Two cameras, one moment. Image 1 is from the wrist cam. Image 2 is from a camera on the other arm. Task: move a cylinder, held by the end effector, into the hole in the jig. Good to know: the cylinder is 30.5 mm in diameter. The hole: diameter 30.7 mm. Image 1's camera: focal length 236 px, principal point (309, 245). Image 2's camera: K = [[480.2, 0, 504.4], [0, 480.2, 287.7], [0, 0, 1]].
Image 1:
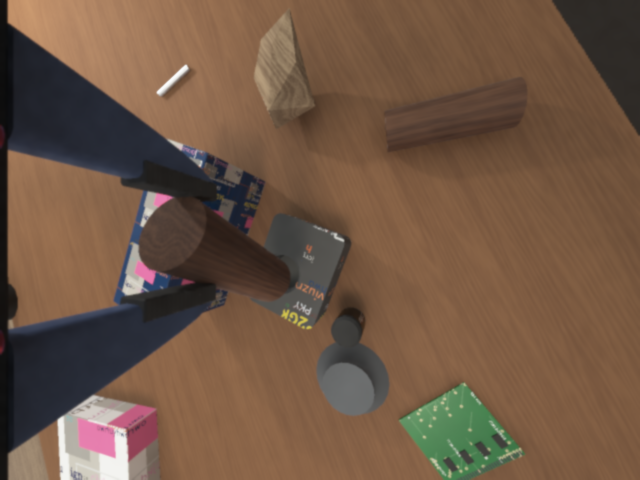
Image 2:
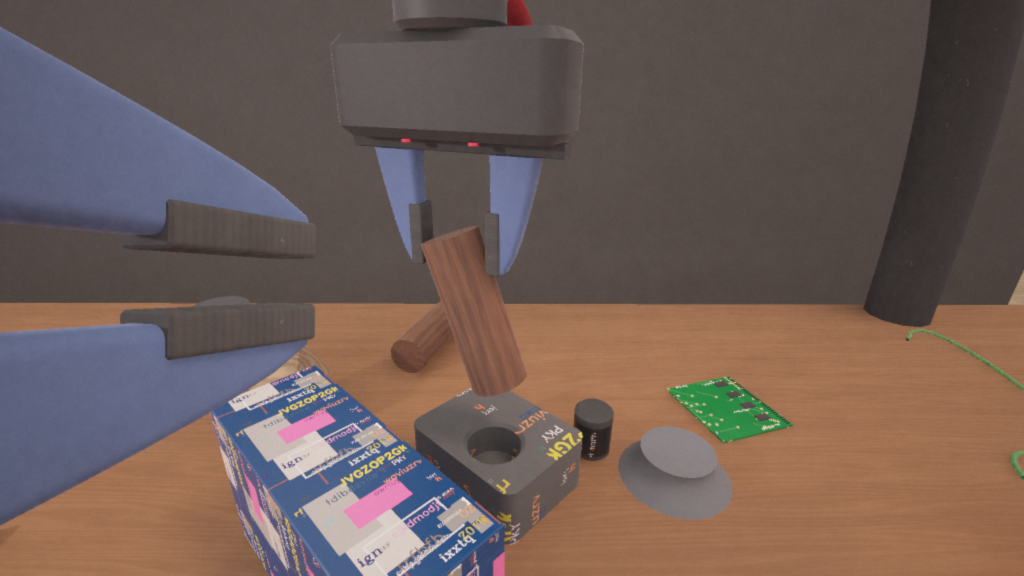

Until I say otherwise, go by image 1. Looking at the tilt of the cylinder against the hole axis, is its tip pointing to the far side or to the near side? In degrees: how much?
7 deg to the far side
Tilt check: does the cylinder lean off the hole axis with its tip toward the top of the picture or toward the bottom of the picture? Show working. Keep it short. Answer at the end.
Tip at (269, 279)
50 mm back along its center line: (226, 257)
If it were straight, that would be at (219, 293)
The difference has a component of 32.9 px toward the top of the picture
At about 2.03 px/mm, that's 32.9 / 2.03 = 16.2 mm
Its rear end leans asin(16.2 / 50) = 19° that way, so its tip points toward the bottom of the picture
Answer: Down
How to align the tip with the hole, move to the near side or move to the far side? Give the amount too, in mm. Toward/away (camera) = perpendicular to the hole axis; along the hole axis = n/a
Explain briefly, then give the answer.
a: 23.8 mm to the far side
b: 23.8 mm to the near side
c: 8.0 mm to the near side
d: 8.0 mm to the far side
Image 1: tip at (269, 279), hole at (281, 273)
Image 2: tip at (500, 381), hole at (494, 441)
Let g be the gap along the axis, d the offset away from image 1's camera, and s the offset downward in image 1
s ≈ 2.0 mm
In image 1 it looks 8.3 mm out along the axis: 0.45 g + 0.89 d - 0.01 s = 8.3
In image 2 it looks 31.1 mm out along the axis: 0.76 g - 0.65 d - 0.09 s = 31.1
Solving: g = 34.3 mm, d = -8.0 mm
Answer: d
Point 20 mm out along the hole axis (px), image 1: (269, 276)
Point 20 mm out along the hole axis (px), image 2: (494, 412)
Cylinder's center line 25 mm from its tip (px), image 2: (485, 340)
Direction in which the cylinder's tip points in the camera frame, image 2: [0.30, 0.93, 0.23]
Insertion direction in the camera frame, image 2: [-0.01, 0.92, 0.39]
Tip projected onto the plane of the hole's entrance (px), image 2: (499, 432)
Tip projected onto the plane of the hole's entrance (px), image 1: (290, 273)
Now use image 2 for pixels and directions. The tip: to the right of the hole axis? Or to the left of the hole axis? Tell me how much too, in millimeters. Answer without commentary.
3.0 mm right
